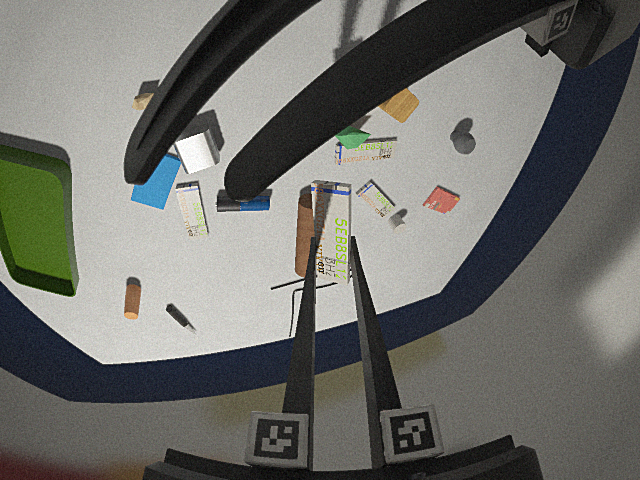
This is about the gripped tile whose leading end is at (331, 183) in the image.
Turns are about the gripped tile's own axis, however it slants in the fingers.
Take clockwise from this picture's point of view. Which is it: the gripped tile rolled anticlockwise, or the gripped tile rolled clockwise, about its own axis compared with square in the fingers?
Clockwise
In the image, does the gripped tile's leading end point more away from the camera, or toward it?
Toward
